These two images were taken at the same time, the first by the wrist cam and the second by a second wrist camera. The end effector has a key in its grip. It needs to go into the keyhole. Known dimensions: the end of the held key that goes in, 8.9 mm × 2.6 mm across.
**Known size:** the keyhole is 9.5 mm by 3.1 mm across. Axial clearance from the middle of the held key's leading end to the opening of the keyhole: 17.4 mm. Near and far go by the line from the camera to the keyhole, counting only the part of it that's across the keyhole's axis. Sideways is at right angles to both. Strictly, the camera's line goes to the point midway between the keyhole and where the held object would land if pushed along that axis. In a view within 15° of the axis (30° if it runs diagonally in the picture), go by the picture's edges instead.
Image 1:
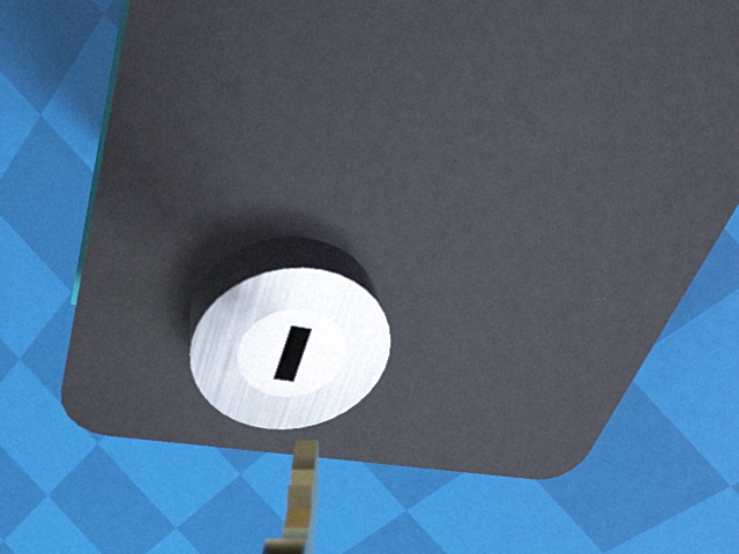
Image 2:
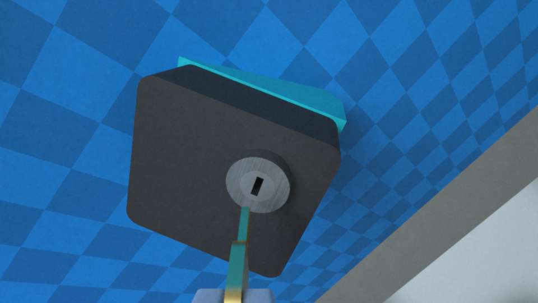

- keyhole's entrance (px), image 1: (292, 354)
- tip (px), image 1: (307, 448)
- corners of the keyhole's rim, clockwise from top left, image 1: (290, 324), (313, 327), (294, 382), (272, 379)
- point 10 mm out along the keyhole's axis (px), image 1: (301, 401)
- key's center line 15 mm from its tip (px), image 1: (297, 547)
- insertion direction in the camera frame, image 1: [-0.19, -0.53, 0.83]
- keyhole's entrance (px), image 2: (257, 186)
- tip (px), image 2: (246, 210)
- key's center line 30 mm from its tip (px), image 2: (238, 289)
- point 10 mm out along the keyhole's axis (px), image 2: (251, 200)
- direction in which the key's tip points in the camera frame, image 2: [0.00, -0.48, 0.88]
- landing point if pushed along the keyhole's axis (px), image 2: (257, 184)
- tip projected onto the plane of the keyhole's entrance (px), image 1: (291, 359)
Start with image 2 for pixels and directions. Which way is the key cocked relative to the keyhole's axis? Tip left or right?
left
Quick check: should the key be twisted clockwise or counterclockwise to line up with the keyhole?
clockwise
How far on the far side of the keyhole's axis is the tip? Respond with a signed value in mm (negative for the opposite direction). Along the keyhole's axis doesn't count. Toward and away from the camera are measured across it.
-1
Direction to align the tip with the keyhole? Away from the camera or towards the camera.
away
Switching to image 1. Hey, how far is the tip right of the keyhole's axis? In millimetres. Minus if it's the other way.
0
